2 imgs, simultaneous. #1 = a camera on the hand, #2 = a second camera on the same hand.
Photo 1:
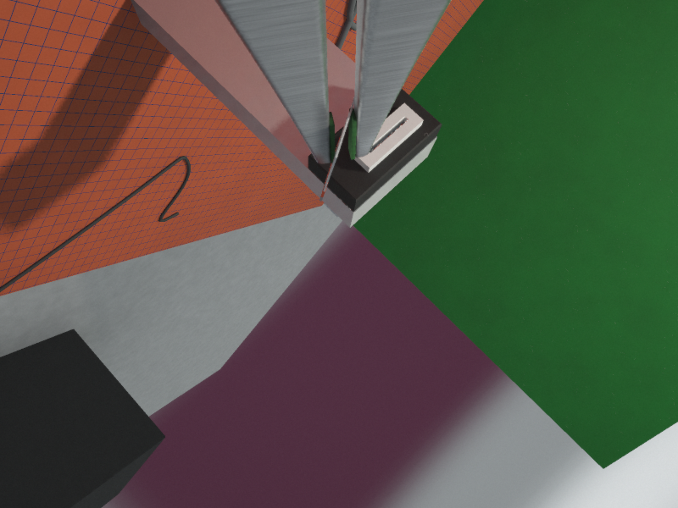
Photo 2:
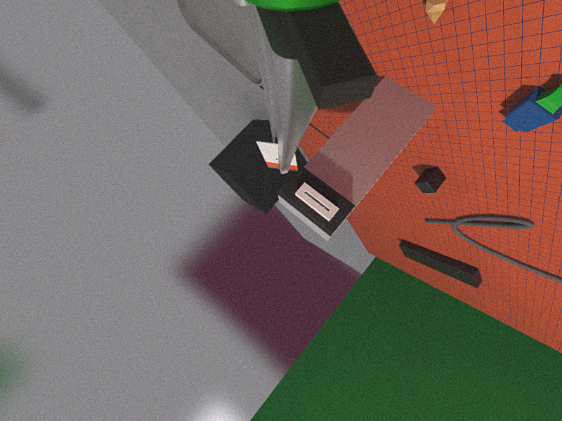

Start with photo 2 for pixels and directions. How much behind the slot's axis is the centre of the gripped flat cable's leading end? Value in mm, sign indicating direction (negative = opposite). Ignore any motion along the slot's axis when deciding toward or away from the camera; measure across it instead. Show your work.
Photo 2: tip at (283, 168), slot at (316, 200)
Photo 1: tip at (328, 174), slot at (387, 134)
Let g be the gap along the axis, d the offset away from photo 2's camera, and s the offset to the right in photo 2
s ≈ -24.1 mm
In photo 2 it looks 15.9 mm out along the axis: 0.33 g + 0.93 d + 0.19 s = 15.9
In photo 1 it looks -18.7 mm out along the axis: 0.51 g - 0.12 d + 0.85 s = -18.7
Solving: g = 8.0 mm, d = 19.2 mm
Answer: 19.2
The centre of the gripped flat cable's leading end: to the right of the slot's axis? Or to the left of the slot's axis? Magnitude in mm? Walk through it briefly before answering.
Tip at (283, 168), slot at (316, 200)
Gap along the axis ≈ 8.0 mm
Pushed straight in, it lands at (283, 173)
Its miss has a component of 34.5 px to the left
Scale that way ≈ 1.43 px/mm
Offset = 34.5 / 1.43 = 24.1 mm
Answer: Left, 24.1 mm
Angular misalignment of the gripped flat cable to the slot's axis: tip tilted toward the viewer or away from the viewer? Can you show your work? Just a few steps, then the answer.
Tip at (283, 168)
30 mm back along its center line: (277, 150)
If it were straight, that would be at (280, 146)
The difference has a component of 4.5 px toward the viewer
At about 1.56 px/mm, that's 4.5 / 1.56 = 2.9 mm
Its rear end leans asin(2.9 / 30) = 6° that way, so its tip points away from the viewer
Answer: Away
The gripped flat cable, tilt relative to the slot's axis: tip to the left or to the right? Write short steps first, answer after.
Tip at (283, 168)
30 mm back along its center line: (277, 150)
If it were straight, that would be at (280, 146)
The difference has a component of 3.3 px to the left
At about 1.74 px/mm, that's 3.3 / 1.74 = 1.9 mm
Its rear end leans asin(1.9 / 30) = 4° that way, so its tip points to the right
Answer: Right
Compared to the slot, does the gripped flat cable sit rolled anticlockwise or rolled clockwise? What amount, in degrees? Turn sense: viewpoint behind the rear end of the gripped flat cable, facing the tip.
Anticlockwise, 30°
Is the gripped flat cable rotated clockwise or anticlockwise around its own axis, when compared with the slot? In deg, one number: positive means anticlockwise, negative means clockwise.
30
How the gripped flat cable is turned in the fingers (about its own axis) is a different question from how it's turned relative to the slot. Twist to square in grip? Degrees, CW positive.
-28°
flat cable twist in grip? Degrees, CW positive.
+28°
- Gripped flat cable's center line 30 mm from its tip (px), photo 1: (341, 138)
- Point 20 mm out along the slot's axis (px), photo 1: (396, 105)
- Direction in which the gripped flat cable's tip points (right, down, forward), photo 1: [-0.15, 0.21, 0.97]
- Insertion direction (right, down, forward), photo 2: [0.05, 0.28, 0.96]
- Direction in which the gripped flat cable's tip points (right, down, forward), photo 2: [0.12, 0.19, 0.97]
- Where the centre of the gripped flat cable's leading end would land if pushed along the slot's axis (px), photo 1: (327, 183)
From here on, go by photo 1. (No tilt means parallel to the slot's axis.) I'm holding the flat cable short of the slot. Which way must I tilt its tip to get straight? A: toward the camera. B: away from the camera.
A
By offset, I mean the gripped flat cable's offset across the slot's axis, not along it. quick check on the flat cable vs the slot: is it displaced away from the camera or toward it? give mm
toward the camera, 25.1 mm
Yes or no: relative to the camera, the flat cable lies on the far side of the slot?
No
